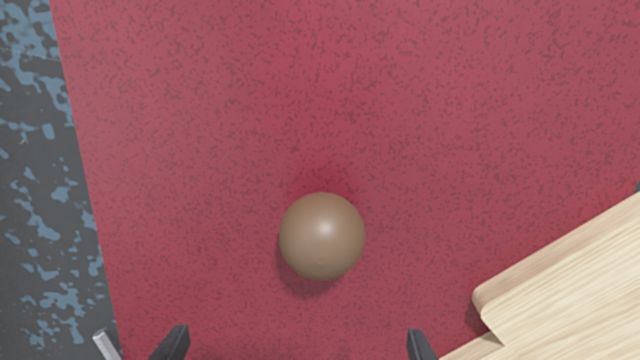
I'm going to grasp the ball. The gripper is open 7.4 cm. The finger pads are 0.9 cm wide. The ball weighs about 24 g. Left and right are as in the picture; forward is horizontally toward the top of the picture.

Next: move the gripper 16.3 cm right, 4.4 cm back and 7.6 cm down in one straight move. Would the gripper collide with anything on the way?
Yes
